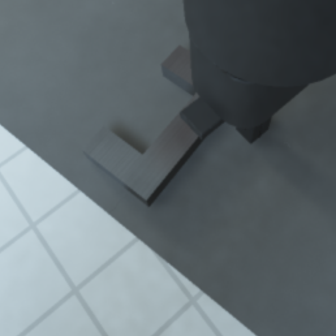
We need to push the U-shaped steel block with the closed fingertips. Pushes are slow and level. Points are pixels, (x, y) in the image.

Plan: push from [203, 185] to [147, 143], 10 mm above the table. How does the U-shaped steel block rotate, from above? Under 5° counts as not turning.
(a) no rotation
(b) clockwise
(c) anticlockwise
b
